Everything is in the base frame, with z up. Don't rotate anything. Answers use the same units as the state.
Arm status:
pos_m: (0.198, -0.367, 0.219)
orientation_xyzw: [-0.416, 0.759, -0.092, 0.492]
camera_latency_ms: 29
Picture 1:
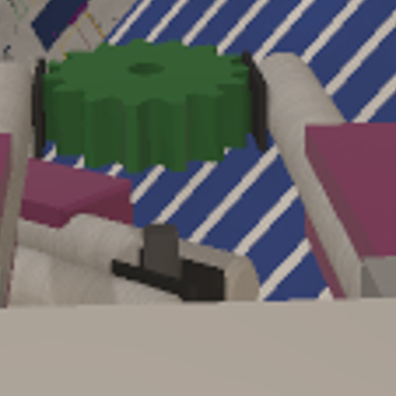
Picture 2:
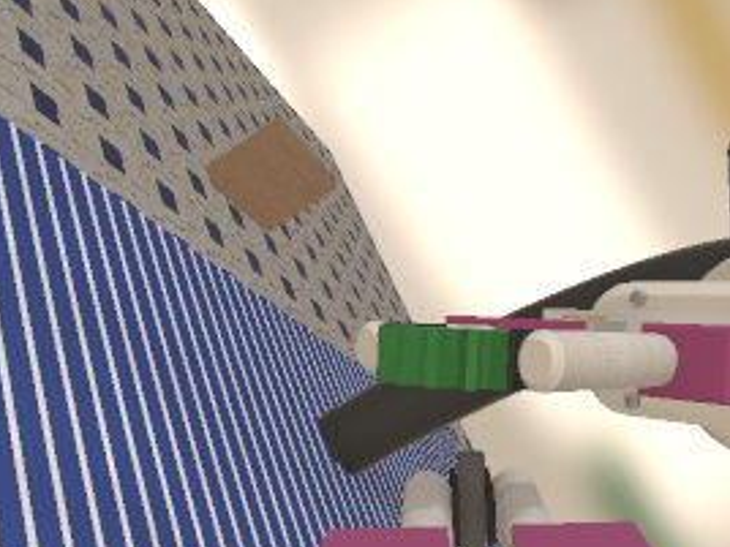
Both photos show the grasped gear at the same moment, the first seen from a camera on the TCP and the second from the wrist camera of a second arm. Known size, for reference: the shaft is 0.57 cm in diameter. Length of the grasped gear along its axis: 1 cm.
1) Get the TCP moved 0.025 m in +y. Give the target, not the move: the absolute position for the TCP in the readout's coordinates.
(0.198, -0.342, 0.219)
